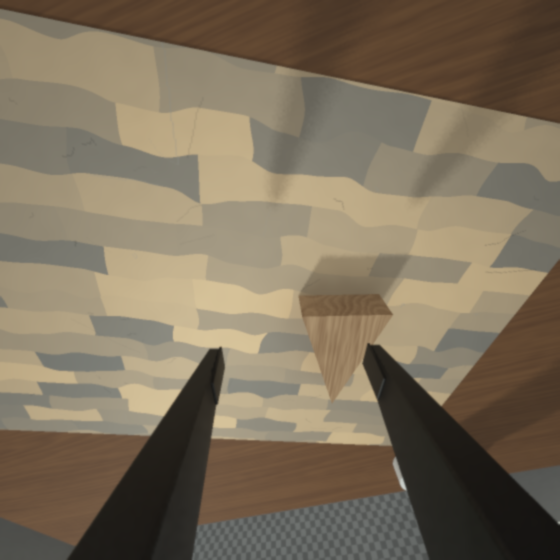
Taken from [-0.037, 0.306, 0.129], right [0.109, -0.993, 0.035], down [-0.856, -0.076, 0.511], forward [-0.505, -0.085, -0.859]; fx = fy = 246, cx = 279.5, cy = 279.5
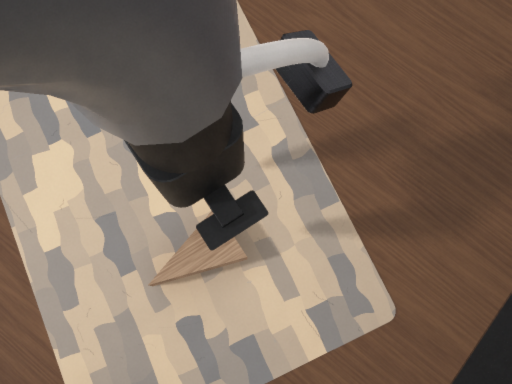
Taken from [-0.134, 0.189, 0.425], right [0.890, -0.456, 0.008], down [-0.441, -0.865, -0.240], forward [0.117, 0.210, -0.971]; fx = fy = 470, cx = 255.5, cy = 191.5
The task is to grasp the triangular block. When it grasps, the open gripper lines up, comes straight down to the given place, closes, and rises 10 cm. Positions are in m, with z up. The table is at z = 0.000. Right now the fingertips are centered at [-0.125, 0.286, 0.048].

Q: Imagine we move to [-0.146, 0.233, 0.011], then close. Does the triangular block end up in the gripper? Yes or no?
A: No

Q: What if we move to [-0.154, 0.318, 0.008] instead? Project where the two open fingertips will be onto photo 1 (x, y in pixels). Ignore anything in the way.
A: [185, 337] and [286, 335]
